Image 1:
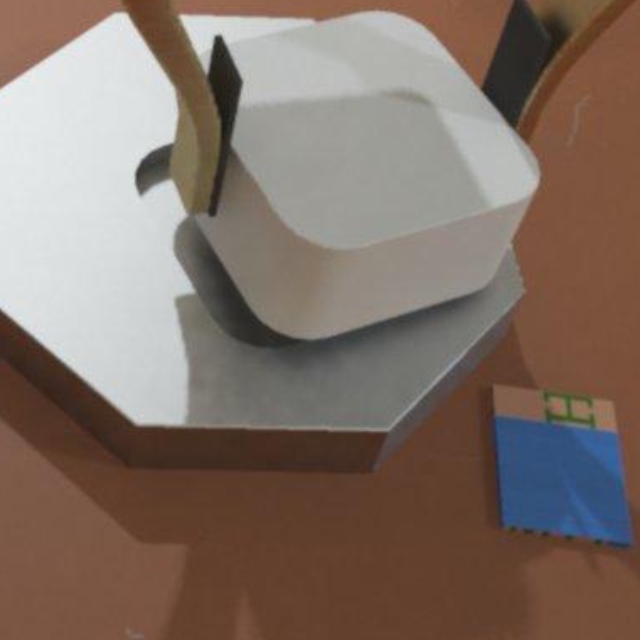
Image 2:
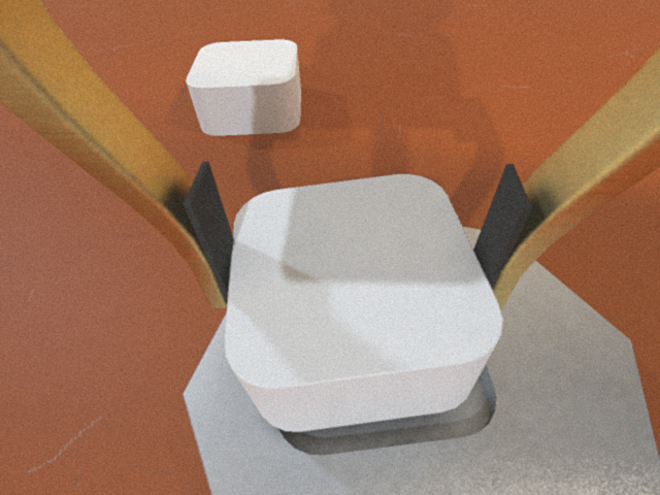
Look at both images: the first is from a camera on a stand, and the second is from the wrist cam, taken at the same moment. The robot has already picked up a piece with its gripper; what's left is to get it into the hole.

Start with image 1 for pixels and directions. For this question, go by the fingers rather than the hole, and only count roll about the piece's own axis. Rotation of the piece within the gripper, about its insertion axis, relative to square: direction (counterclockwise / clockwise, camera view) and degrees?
counterclockwise, 9°
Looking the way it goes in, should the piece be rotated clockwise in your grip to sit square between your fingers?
Yes
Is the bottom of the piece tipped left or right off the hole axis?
Left
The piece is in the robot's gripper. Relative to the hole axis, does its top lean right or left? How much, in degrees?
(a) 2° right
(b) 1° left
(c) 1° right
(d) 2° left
a
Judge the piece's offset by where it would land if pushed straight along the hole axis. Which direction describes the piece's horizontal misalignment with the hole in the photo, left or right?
Right
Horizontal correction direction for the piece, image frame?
left
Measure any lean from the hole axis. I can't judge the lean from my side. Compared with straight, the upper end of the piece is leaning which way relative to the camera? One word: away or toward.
away
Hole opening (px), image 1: [295, 217]
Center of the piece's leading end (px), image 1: [329, 212]
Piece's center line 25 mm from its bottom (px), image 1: [358, 128]
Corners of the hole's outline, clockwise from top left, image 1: [116, 158], [343, 93], [486, 279], [239, 363]
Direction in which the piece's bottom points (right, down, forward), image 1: [-0.09, 0.69, 0.72]
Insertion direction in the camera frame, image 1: [-0.05, 0.68, 0.73]
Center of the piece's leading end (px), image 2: [353, 319]
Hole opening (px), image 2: [373, 337]
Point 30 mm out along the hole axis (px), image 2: [380, 273]
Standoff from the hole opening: 4.0 mm
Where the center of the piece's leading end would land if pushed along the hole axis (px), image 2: [353, 326]
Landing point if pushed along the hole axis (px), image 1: [326, 225]
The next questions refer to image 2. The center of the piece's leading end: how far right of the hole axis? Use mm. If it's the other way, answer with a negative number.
-5.8
